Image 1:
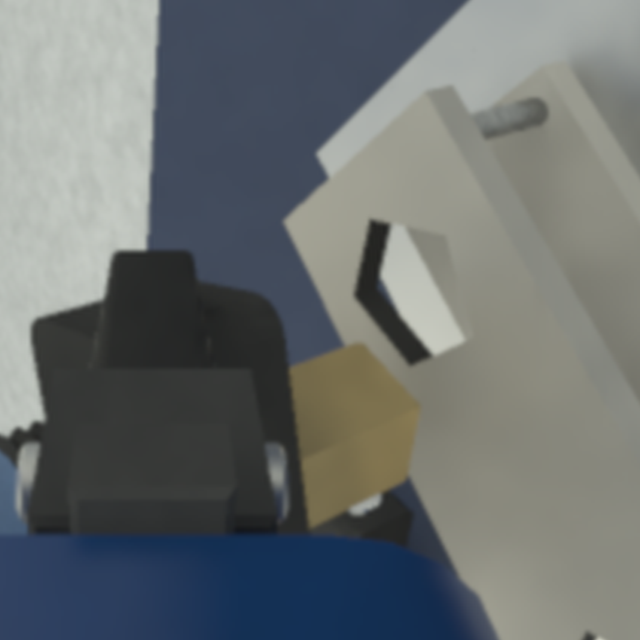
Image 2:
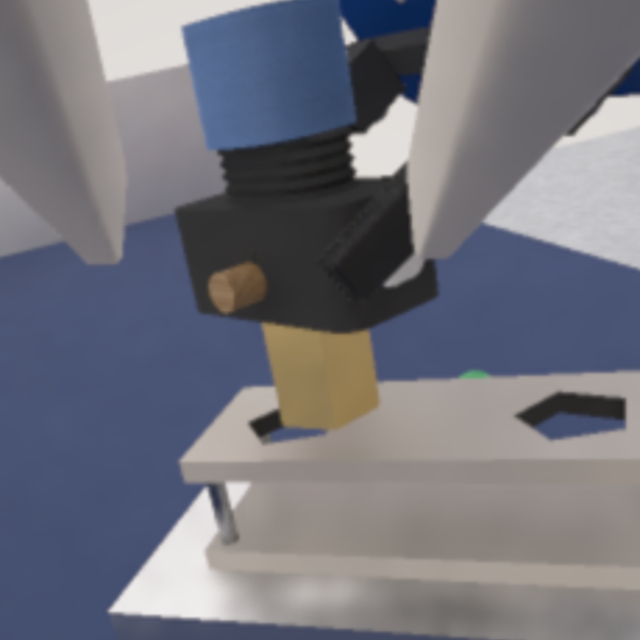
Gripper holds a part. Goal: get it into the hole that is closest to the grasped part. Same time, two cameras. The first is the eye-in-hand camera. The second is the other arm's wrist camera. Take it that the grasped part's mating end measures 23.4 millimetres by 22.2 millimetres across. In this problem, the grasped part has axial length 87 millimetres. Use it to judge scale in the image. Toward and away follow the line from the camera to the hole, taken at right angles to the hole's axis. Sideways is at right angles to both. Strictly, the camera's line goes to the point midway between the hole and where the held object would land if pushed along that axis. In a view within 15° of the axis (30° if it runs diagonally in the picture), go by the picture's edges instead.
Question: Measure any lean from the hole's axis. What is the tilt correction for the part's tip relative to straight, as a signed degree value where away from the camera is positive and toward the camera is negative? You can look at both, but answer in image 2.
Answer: +2°

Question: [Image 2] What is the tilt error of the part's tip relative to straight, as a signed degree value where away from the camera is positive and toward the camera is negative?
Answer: -2°

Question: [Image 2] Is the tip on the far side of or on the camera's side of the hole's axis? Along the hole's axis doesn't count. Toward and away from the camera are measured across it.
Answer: Camera's side

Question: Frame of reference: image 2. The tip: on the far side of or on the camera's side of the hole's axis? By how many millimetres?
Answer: Camera's side, 16.9 mm

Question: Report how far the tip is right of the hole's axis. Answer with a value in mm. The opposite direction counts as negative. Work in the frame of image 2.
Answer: 9.2

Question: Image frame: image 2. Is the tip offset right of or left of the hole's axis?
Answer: Right

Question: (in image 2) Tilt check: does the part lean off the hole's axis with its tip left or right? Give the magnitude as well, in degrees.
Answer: 0 degrees
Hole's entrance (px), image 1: (407, 291)
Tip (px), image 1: (370, 409)
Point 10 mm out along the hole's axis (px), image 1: (362, 307)
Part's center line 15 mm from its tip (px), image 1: (302, 439)
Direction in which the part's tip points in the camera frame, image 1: [0.85, -0.21, 0.49]
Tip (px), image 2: (329, 411)
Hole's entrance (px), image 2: (294, 421)
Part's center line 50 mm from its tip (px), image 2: (292, 200)
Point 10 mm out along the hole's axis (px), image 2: (287, 386)
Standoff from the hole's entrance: 8.2 mm
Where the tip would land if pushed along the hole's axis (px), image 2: (335, 442)
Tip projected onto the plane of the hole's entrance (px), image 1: (406, 394)

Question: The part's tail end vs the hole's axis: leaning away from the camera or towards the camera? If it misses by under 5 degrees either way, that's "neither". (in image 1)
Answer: neither

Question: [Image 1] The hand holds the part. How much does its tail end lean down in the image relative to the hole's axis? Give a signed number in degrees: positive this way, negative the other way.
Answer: -1

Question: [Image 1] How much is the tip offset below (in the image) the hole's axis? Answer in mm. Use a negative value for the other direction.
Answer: 15.6

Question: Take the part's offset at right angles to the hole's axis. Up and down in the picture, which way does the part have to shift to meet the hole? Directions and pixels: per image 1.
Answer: Up
